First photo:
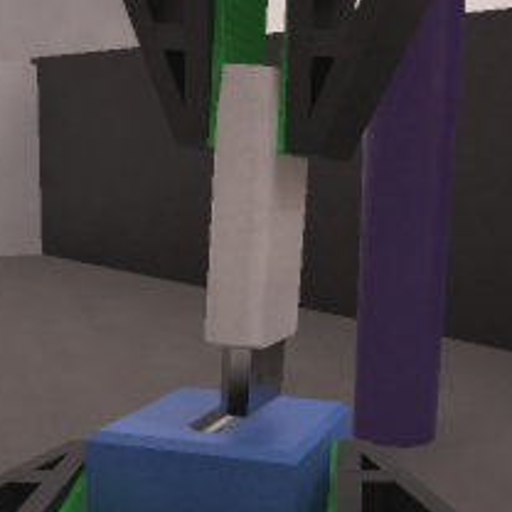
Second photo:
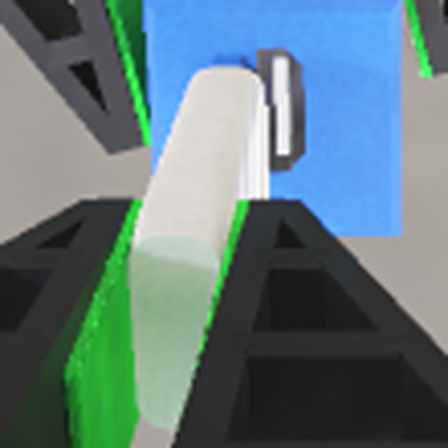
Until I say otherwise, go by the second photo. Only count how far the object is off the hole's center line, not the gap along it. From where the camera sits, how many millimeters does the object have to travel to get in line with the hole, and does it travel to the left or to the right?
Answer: 4.3 mm, to the right
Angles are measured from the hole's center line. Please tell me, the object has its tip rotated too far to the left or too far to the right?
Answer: Too far to the right.
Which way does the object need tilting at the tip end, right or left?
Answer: Left
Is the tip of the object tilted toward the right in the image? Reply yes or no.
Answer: yes
